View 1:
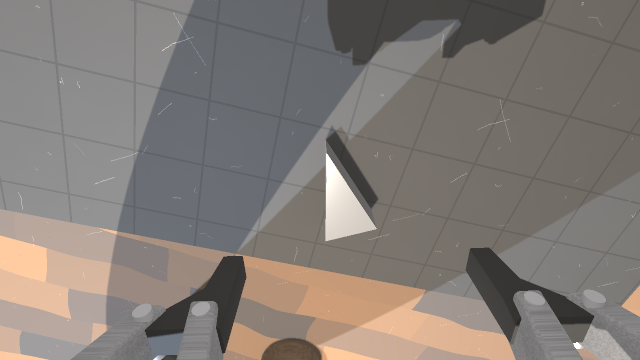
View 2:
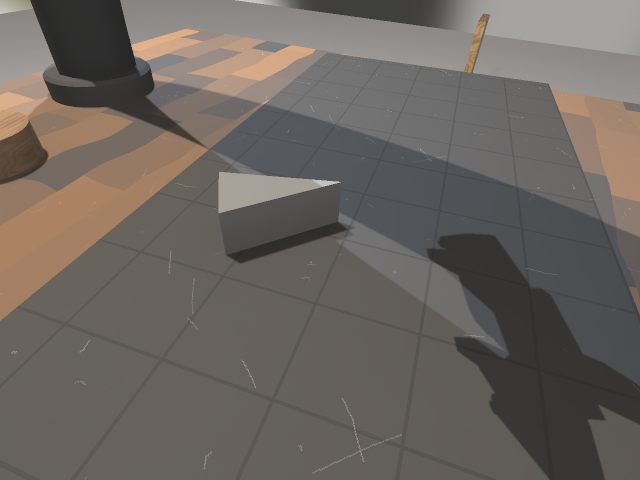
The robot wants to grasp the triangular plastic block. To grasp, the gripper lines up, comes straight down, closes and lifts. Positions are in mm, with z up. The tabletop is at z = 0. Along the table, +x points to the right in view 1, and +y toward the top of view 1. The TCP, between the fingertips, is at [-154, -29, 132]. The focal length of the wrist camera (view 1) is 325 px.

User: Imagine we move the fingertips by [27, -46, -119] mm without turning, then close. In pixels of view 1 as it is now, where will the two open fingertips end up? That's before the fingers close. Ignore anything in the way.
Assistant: [321, 206] and [423, 202]

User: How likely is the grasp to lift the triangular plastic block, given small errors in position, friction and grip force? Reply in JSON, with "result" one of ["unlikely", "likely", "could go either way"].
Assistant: {"result": "likely"}

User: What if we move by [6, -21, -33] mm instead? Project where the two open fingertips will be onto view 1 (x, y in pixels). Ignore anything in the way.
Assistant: [277, 254] and [441, 248]
